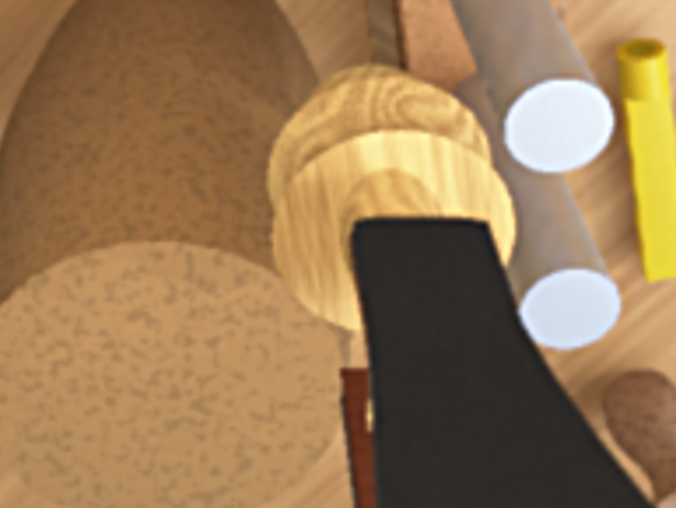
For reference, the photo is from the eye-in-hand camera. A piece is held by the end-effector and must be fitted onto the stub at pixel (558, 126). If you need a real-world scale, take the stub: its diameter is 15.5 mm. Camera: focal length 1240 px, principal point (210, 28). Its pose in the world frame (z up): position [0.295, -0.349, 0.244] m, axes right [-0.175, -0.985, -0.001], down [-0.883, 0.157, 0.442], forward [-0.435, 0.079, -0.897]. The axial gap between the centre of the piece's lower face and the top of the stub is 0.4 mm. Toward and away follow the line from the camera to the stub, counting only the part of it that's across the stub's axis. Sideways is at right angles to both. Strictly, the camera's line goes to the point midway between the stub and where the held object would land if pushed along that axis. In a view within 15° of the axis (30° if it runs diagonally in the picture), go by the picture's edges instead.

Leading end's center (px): (368, 127)
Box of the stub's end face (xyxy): [505, 79, 612, 171]
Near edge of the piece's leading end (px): (345, 68)
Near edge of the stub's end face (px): (545, 83)
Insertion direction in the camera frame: [0.00, -0.44, 0.90]
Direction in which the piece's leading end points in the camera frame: [0.00, -0.42, 0.91]
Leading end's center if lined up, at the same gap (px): (559, 128)
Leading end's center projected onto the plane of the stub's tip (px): (367, 126)
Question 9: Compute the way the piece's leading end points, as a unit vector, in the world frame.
[-0.03, 0.00, -1.00]
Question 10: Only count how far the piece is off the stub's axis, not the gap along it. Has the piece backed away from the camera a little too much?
No
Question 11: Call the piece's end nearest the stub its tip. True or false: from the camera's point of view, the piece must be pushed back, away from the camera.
True
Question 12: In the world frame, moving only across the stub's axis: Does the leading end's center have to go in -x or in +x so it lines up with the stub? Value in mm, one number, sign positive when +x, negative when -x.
-5
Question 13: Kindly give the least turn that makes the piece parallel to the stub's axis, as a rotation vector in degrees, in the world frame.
[0, -2, 0]
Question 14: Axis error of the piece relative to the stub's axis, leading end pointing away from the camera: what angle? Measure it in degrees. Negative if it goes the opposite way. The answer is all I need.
2
